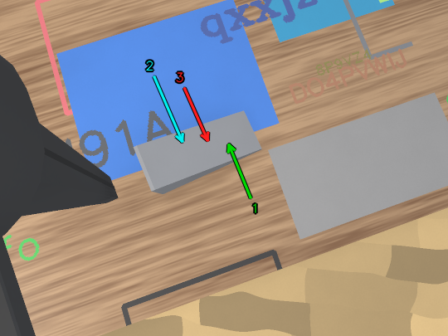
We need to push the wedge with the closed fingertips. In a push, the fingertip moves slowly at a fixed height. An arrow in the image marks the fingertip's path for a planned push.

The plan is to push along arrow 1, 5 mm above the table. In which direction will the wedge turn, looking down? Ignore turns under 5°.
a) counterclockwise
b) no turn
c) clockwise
a
